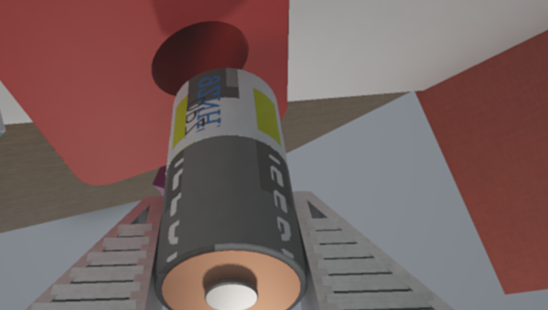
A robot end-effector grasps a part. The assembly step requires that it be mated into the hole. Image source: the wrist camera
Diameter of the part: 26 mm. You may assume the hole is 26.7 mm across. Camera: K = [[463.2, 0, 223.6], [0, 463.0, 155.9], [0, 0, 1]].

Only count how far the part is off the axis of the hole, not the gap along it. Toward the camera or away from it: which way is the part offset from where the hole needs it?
Away

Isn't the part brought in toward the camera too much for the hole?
No

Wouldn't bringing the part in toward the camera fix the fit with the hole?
Yes

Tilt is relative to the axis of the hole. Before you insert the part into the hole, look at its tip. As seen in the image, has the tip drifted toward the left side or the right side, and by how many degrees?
The right side, 13 degrees

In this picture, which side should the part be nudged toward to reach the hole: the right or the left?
It should be nudged toward the left.

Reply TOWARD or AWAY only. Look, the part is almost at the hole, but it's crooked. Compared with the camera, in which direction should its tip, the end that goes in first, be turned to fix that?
TOWARD

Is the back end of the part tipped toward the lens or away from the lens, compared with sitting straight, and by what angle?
Toward the lens, 18°
